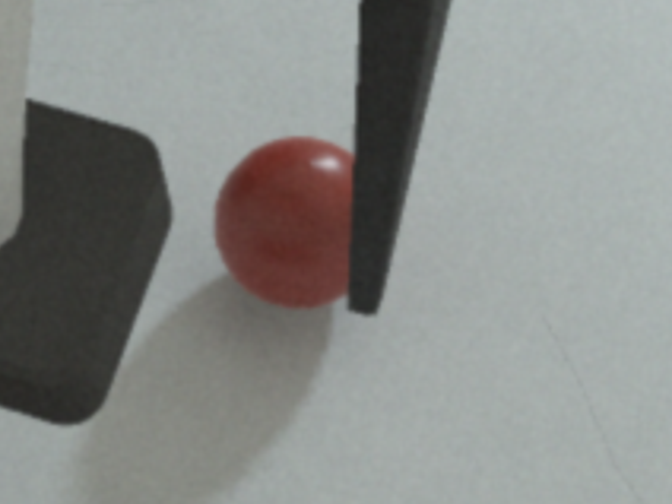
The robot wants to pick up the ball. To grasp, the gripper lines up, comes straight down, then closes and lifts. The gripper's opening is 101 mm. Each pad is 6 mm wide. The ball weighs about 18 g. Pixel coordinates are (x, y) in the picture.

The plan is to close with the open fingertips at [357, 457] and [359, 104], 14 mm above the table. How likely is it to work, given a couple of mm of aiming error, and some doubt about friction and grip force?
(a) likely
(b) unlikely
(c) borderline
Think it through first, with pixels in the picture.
Way in: clear.
The fingers overlap it by 21 mm from their tips.
They meet a corner or a slope.
That's too steep for friction to hold.
Answer: b
